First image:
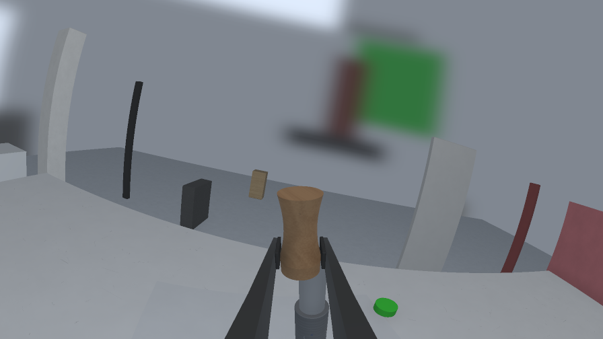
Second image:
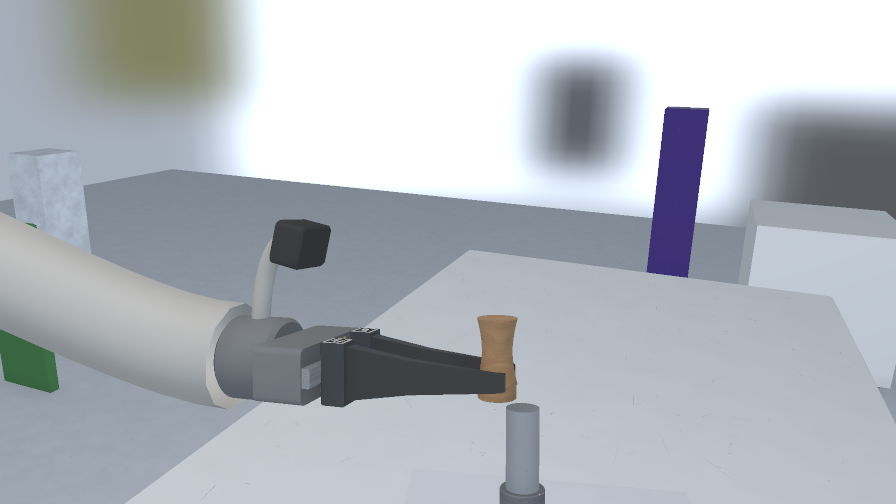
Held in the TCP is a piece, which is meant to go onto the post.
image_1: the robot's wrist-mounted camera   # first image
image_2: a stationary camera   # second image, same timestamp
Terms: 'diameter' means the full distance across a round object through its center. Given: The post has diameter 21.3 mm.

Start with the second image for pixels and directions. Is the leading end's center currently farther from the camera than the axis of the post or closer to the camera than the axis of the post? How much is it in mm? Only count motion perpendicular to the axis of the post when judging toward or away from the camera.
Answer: Farther, 13 mm
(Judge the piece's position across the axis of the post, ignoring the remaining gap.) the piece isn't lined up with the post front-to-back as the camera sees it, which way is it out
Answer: back, away from the camera
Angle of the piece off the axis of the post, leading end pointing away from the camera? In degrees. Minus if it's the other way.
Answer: 0.0
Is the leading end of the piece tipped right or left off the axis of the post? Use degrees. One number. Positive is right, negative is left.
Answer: 0.0
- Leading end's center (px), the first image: (300, 269)
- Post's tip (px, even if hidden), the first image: (313, 256)
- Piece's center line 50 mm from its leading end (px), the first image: (300, 197)
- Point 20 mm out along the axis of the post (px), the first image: (313, 231)
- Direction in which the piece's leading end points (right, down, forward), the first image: [0.00, 0.97, 0.23]
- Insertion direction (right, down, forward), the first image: [0.00, 0.97, 0.23]
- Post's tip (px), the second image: (522, 407)
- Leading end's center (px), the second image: (496, 397)
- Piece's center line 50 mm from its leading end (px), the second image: (497, 322)
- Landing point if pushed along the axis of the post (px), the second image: (496, 401)
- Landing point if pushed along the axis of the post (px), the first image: (300, 271)
